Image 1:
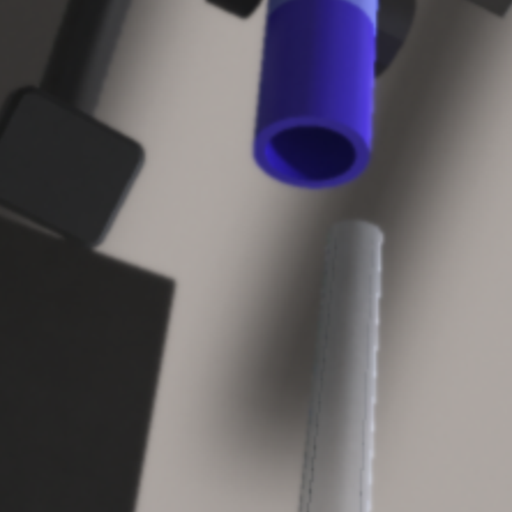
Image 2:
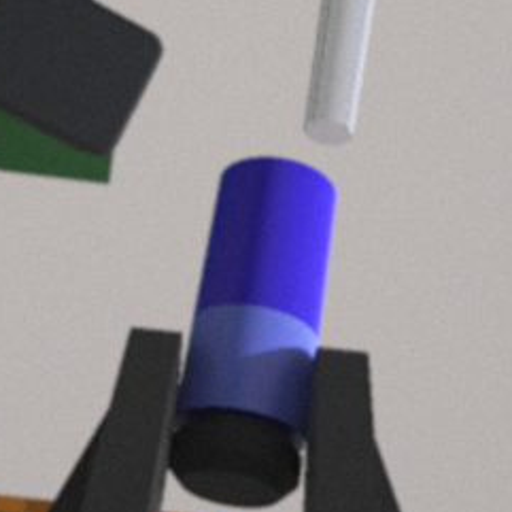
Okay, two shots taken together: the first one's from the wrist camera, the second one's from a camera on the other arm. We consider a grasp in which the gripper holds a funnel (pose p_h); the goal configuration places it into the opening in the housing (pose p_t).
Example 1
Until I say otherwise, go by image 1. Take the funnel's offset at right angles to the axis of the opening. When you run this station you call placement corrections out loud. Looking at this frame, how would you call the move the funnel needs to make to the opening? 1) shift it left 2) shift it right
1
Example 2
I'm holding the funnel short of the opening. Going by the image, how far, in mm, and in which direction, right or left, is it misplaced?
5.1 mm, right
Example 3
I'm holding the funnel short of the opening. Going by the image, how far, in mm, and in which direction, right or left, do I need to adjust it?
5.1 mm, left
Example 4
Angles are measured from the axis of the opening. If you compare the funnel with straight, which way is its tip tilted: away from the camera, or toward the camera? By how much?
Toward the camera, 3 degrees
